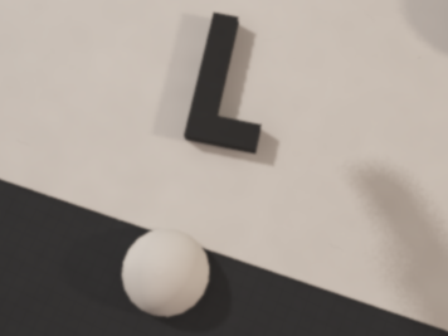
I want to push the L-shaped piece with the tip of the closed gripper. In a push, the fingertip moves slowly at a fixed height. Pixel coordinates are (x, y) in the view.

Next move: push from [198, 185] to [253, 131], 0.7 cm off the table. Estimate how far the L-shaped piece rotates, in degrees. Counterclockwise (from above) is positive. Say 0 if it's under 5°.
23
